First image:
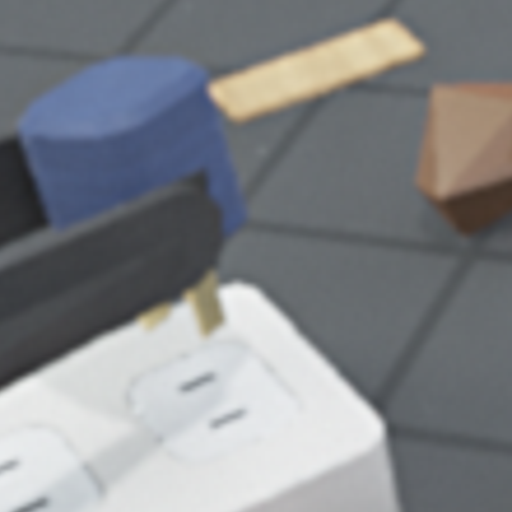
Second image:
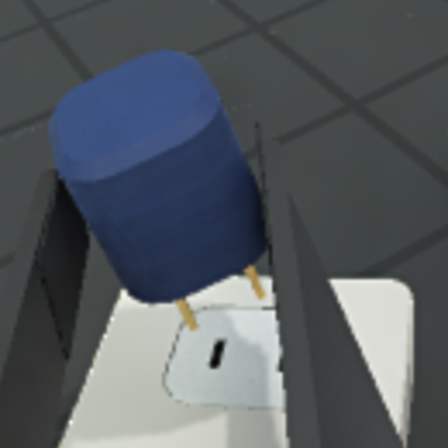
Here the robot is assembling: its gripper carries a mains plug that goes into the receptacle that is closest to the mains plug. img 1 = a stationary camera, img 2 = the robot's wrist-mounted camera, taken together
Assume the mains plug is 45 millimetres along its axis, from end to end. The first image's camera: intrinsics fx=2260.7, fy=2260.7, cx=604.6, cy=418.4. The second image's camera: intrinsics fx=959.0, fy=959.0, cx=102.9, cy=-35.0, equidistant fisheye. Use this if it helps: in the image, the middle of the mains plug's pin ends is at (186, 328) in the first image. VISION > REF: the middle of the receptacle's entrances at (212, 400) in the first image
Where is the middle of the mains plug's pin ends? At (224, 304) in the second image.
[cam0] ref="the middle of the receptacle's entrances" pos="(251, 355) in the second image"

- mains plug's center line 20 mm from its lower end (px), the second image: (183, 222)
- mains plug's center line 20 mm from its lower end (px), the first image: (153, 223)
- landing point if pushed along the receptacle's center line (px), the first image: (203, 393)
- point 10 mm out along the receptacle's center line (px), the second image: (244, 320)
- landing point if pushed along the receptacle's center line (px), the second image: (236, 356)

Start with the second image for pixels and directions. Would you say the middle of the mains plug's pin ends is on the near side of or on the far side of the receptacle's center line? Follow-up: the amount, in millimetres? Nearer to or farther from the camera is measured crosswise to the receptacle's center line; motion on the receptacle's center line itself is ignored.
0.6 mm to the far side

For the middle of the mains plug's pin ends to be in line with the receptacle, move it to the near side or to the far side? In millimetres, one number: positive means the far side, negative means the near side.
-0.6

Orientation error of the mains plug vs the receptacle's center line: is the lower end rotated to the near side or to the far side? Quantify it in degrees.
4° to the near side

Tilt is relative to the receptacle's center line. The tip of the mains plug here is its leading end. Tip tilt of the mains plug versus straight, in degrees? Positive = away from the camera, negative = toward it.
-4°

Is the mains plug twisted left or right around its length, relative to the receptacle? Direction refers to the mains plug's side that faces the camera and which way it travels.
right

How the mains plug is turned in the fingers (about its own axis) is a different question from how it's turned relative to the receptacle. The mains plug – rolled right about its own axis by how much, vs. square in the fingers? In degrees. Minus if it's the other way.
+15
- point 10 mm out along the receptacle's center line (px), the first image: (201, 355)
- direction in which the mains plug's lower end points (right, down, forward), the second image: [0.40, 0.85, 0.34]

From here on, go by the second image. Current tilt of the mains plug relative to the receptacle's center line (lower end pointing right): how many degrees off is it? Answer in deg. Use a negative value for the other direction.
+10

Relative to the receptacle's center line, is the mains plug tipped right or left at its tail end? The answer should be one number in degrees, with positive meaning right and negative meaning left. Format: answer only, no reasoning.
-10

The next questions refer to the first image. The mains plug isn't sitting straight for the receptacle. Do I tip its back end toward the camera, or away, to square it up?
Toward

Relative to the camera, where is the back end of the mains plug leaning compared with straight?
Away from the camera

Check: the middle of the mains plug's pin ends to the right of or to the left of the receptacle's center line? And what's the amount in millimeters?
1.2 mm left

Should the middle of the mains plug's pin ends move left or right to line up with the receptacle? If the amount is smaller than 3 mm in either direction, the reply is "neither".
neither
